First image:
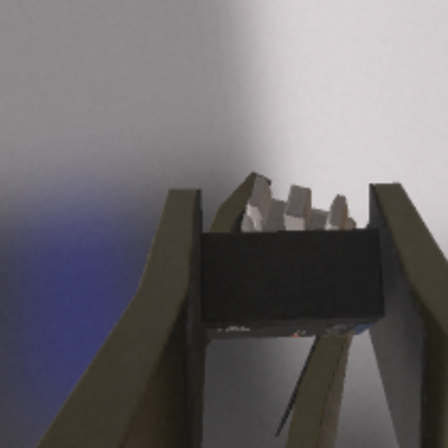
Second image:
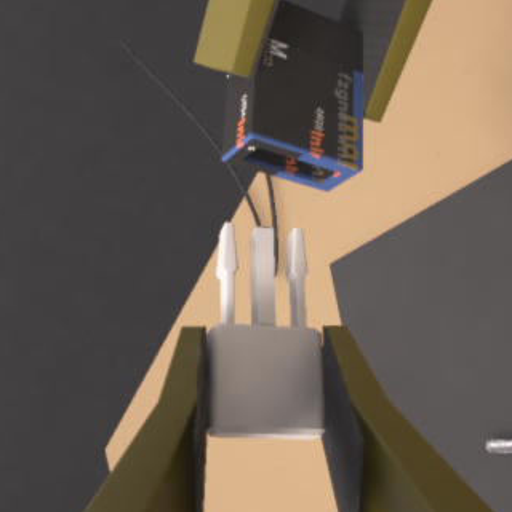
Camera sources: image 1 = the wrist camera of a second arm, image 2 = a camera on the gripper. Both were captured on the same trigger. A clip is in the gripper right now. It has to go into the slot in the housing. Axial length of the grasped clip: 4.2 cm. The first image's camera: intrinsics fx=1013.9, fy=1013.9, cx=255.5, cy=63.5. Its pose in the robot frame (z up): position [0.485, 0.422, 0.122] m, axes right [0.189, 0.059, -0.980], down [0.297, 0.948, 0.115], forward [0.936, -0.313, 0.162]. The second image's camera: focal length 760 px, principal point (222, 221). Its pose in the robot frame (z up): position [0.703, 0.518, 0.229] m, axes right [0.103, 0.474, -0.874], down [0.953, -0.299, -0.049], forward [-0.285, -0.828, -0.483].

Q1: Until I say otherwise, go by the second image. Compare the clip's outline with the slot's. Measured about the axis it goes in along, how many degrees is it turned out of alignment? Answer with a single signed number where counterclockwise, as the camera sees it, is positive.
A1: +16 degrees
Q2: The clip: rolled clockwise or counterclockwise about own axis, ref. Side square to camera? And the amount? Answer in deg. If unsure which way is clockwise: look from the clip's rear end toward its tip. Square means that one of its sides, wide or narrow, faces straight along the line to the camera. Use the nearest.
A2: clockwise, 14°
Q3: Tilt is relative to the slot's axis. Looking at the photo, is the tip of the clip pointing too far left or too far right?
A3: It's pointing too far left.
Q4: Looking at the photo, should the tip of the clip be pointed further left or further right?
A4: It should be pointed further right.
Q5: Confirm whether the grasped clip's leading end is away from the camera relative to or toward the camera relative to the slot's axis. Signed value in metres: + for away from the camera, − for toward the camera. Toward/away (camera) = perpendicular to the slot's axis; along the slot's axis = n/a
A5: 0.0172
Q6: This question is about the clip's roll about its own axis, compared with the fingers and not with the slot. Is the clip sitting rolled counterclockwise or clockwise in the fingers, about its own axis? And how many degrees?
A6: clockwise, 11°
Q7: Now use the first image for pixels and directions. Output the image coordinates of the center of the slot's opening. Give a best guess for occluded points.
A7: (282, 300)
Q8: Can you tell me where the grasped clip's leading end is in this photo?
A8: (297, 200)
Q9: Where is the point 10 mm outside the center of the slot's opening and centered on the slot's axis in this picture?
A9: (280, 306)
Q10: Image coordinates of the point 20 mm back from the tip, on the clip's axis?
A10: (298, 224)
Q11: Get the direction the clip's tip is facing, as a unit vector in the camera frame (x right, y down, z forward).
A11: [-0.05, -0.35, -0.93]
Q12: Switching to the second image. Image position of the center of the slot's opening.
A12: (292, 166)
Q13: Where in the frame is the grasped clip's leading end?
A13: (261, 230)
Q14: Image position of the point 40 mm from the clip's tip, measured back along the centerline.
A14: (265, 427)
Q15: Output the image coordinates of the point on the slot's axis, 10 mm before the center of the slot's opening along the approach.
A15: (290, 214)
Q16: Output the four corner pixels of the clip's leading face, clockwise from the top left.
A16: (225, 222), (302, 228), (295, 238), (220, 232)
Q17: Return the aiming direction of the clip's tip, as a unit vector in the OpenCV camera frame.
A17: [0.00, -0.92, 0.39]
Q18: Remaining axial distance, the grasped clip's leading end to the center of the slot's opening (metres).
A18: 0.0063 m
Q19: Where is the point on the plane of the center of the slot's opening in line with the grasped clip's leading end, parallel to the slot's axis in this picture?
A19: (262, 203)
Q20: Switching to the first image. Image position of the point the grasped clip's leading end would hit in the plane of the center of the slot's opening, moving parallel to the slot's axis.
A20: (299, 193)
